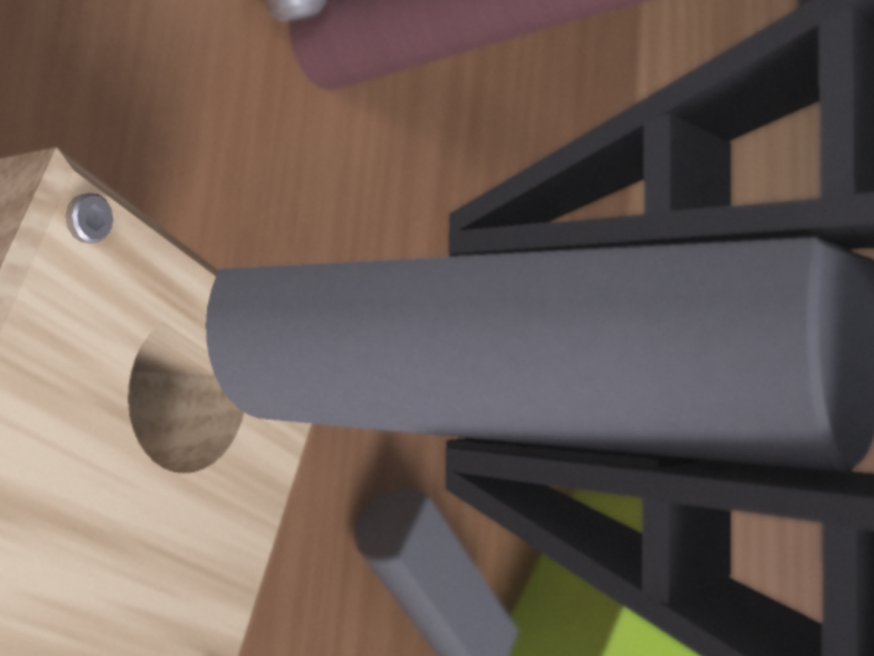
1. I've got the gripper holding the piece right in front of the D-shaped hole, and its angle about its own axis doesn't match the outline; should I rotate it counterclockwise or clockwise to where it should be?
Rotate it 25° clockwise.
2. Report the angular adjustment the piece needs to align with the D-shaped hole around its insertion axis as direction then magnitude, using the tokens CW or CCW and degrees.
CW 25
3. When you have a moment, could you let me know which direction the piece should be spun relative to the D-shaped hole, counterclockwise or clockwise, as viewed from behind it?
Clockwise
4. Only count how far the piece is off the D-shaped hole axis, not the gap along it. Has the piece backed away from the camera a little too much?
No
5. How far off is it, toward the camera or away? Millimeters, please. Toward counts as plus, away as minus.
+6.4 mm
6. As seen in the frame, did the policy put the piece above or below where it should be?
Above
